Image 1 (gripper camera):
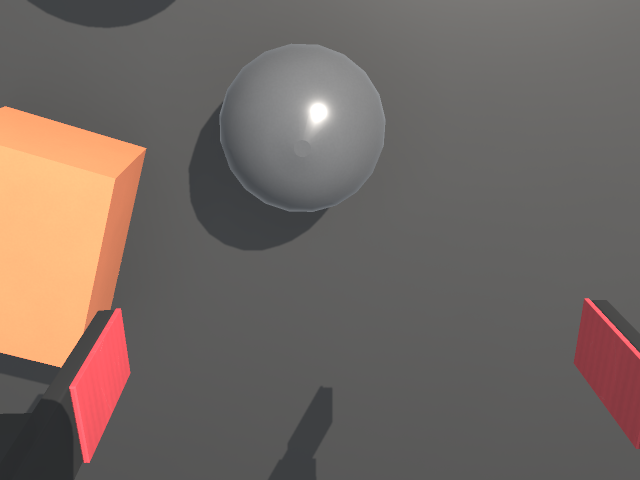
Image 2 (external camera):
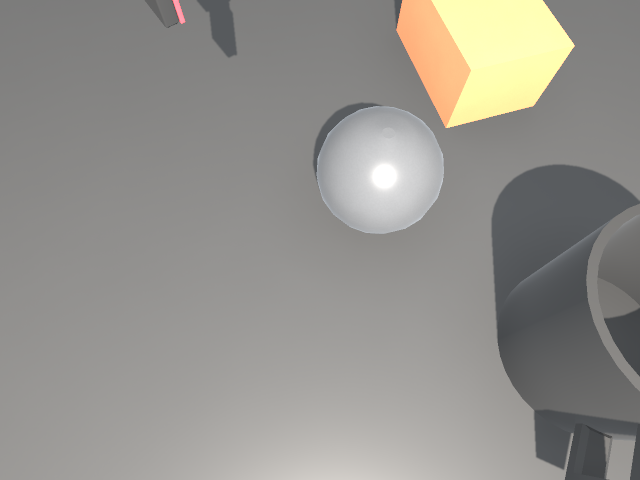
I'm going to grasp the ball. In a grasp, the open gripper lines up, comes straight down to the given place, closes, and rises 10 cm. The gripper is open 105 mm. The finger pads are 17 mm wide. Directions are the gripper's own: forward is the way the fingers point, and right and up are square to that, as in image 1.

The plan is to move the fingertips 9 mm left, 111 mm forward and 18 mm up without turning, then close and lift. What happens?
It's held firmly, and lifts cleanly.
